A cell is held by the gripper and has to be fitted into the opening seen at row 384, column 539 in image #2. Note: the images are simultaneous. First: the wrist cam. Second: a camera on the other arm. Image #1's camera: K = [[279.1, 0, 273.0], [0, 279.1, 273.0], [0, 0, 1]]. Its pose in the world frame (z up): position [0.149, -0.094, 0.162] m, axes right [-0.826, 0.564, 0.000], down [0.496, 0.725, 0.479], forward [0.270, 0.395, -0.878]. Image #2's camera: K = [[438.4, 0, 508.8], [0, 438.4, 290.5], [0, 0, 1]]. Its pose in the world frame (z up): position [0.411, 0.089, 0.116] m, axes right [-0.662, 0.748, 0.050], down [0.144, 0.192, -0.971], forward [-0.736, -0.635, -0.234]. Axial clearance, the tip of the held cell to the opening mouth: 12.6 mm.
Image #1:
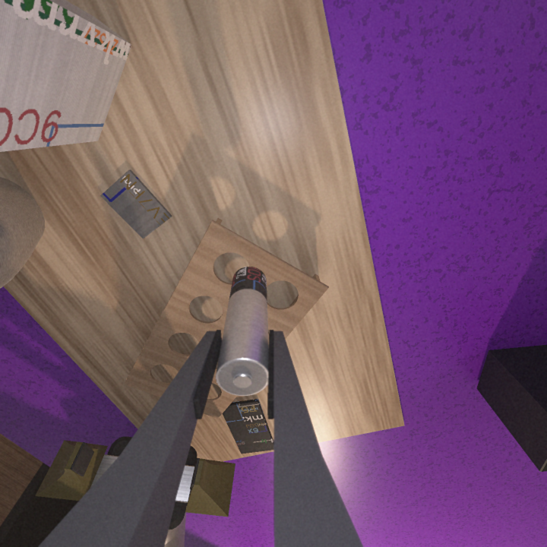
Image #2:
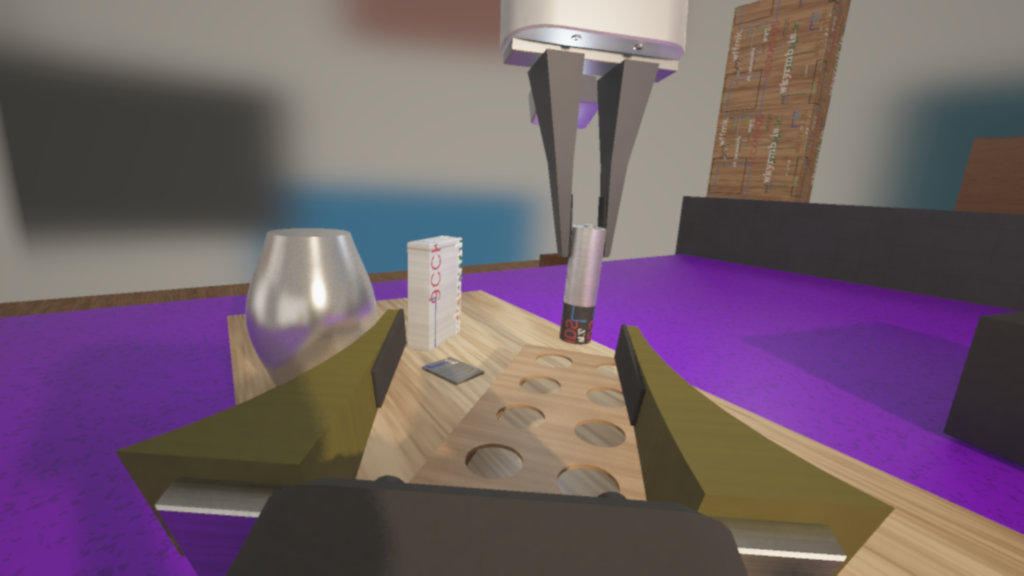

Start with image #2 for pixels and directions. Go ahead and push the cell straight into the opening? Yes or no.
No. Swing the cell's back end 2 degrees left, pivoting on its tip. Move the cell 16.8 mm left and 37.4 mm to the near side. Then guide it straight in.
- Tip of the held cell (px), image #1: [249, 281]
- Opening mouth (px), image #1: [205, 309]
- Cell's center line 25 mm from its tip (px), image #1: [247, 308]
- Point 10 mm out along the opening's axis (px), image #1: [202, 319]
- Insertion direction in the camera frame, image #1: [0.00, -0.48, 0.88]
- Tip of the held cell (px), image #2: [574, 339]
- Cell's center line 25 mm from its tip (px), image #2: [580, 297]
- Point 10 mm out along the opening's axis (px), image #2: [541, 365]
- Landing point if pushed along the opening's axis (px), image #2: [572, 359]
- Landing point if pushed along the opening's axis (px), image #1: [251, 270]
